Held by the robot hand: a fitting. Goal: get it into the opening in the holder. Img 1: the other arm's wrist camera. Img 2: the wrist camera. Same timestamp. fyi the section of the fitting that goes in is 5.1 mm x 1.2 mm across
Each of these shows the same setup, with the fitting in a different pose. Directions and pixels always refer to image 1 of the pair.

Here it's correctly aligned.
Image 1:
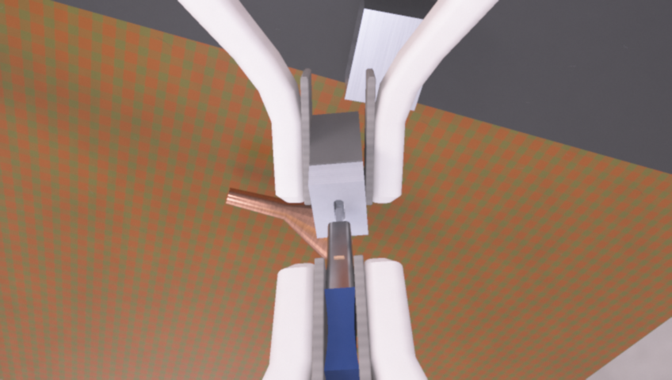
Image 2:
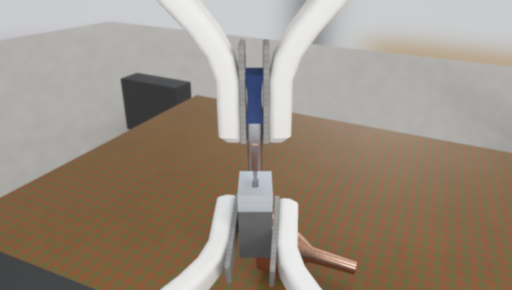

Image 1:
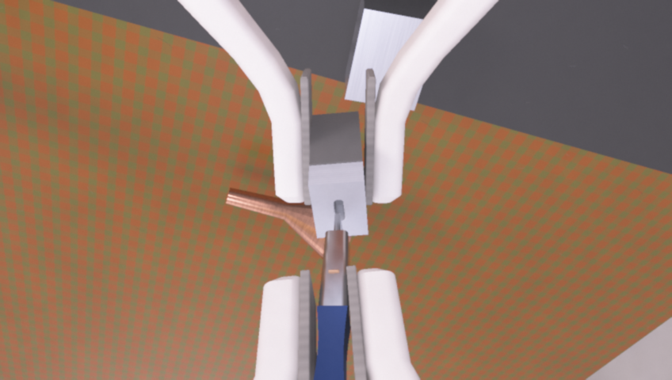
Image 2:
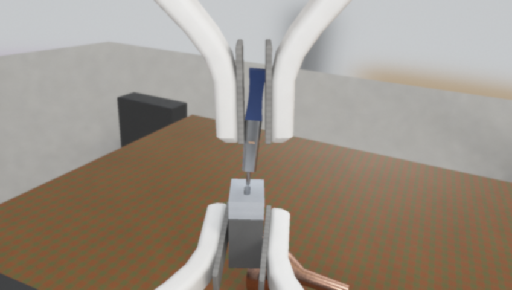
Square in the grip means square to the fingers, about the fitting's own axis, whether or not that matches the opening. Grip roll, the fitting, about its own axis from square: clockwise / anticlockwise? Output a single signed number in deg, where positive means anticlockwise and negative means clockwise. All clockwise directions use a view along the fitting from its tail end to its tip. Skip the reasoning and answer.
0
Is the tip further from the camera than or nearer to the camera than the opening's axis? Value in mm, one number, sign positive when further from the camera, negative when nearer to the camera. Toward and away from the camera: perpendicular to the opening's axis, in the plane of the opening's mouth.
0.0
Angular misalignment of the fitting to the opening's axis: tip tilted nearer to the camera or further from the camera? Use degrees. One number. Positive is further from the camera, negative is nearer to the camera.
-7
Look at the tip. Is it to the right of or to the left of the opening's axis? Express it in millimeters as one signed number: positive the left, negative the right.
+0.2
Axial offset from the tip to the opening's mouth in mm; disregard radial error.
2.4 mm

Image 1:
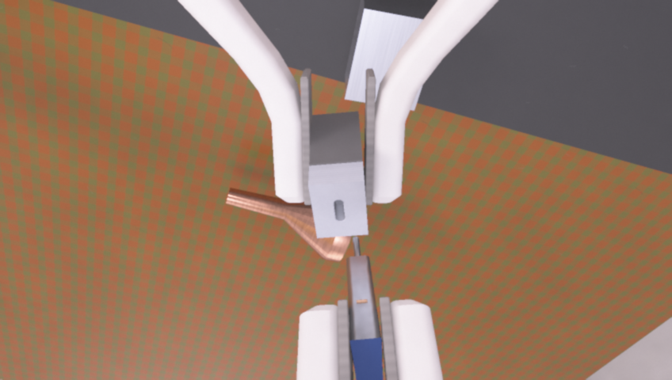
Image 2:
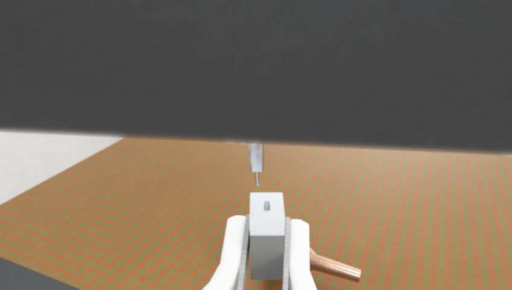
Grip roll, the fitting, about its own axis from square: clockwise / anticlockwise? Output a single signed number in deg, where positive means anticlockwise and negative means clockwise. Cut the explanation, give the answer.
0
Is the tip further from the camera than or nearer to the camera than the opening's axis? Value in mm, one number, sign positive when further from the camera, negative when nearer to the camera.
+1.2
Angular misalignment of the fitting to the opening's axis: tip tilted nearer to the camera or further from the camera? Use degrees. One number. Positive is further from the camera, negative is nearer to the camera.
-8
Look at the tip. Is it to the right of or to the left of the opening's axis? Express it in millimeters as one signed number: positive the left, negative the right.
-2.9
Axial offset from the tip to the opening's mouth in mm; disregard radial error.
7.4 mm

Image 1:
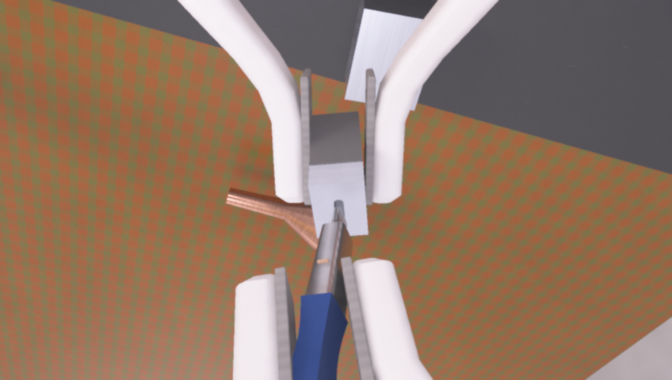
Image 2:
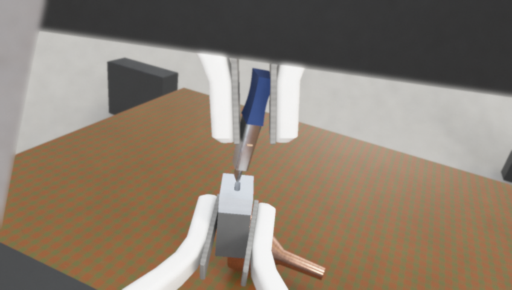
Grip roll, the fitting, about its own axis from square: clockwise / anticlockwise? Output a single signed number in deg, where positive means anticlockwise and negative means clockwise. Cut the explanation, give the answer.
+14
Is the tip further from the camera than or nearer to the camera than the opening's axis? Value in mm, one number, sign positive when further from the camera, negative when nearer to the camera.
-4.0
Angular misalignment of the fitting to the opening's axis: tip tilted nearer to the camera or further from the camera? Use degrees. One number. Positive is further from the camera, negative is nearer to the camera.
0
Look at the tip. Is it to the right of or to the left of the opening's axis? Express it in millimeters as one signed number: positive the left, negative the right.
-0.2
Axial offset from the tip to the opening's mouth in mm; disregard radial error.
5.2 mm
